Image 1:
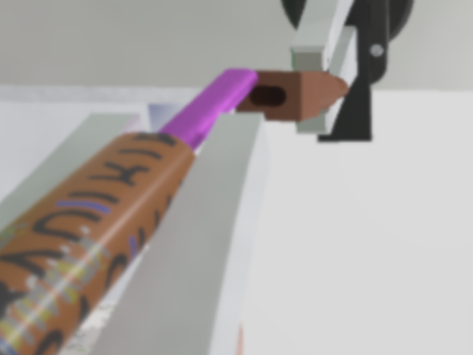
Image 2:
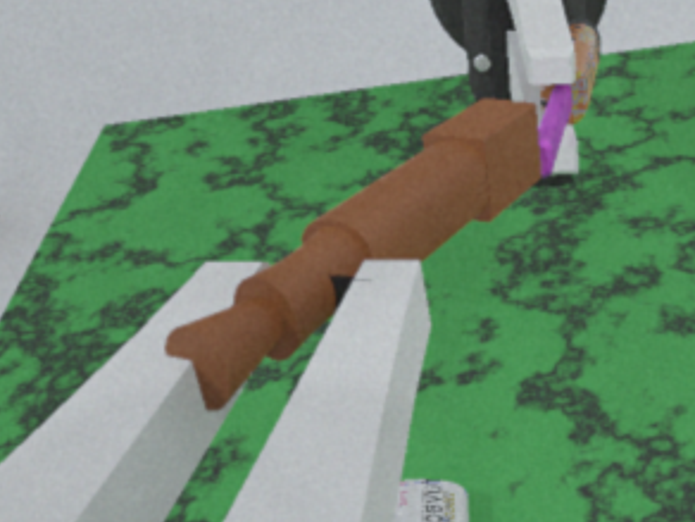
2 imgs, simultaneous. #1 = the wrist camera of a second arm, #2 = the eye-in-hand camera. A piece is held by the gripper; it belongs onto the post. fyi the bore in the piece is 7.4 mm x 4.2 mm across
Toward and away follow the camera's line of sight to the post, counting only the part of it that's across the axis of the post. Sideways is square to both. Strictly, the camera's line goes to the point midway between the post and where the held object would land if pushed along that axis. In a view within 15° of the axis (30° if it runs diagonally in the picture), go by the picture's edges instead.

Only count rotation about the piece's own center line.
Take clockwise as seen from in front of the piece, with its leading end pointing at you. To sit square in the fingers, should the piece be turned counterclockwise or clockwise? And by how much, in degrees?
0 degrees
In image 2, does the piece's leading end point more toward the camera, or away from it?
away
